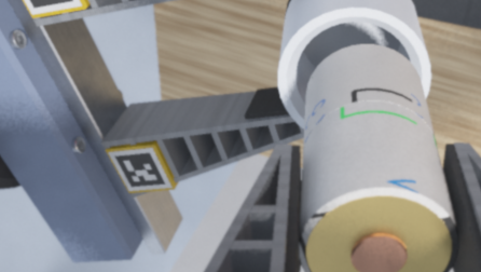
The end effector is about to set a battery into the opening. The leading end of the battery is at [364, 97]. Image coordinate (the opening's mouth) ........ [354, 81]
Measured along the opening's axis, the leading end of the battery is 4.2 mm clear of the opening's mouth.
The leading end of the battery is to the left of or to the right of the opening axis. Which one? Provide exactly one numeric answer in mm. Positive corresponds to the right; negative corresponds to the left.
2.0
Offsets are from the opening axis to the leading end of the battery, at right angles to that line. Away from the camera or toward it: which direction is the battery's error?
Away from the camera.
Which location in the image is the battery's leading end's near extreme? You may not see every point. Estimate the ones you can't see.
[360, 43]
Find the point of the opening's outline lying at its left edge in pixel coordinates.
[296, 86]
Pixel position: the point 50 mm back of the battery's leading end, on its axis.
[378, 253]
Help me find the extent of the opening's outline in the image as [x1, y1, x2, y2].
[295, 25, 413, 131]
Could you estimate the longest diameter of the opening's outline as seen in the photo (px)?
118 px
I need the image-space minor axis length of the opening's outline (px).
105 px
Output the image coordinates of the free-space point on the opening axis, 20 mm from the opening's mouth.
[357, 129]
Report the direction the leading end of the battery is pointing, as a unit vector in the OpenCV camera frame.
[-0.01, -0.62, 0.78]
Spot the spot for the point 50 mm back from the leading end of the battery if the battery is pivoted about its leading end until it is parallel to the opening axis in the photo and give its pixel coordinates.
[378, 253]
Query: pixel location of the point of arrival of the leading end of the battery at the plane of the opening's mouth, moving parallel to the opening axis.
[363, 88]
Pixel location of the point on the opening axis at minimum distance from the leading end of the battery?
[354, 90]
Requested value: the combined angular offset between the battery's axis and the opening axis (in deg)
0 degrees
